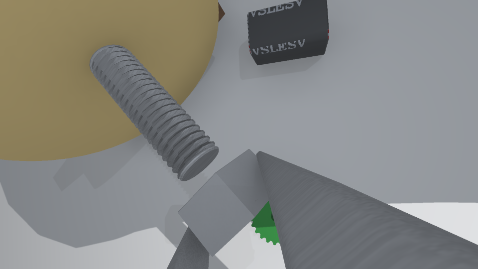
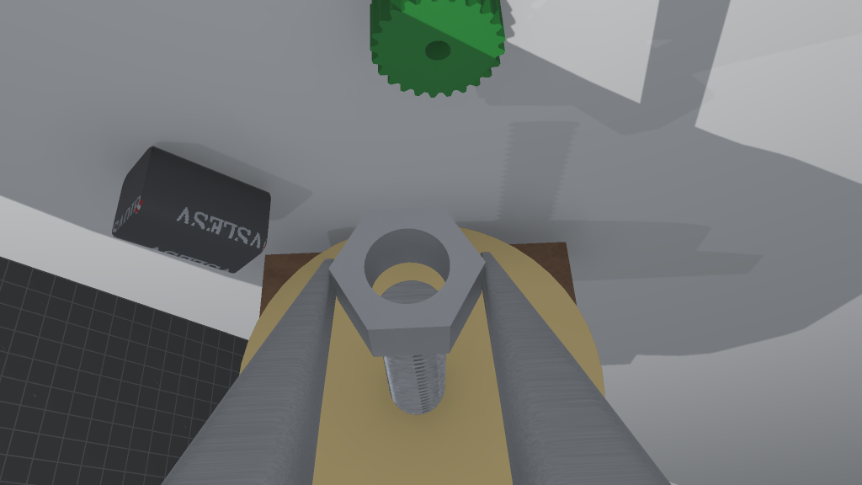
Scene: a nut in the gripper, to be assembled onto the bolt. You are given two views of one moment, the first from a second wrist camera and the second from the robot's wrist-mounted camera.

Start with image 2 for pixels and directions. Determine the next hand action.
It's lined up and straight, so push it straight on.
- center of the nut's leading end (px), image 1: [216, 182]
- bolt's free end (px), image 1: [201, 165]
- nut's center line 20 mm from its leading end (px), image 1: [246, 216]
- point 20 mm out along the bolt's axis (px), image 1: [229, 197]
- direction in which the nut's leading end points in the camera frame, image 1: [-0.68, -0.70, 0.22]
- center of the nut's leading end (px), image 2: [409, 296]
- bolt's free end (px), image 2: [410, 311]
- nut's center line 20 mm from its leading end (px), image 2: [407, 265]
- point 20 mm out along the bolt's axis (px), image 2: [408, 283]
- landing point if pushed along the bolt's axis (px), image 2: [410, 311]
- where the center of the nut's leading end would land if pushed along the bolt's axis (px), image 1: [201, 165]
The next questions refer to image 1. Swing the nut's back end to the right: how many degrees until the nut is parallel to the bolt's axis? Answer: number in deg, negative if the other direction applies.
0.0
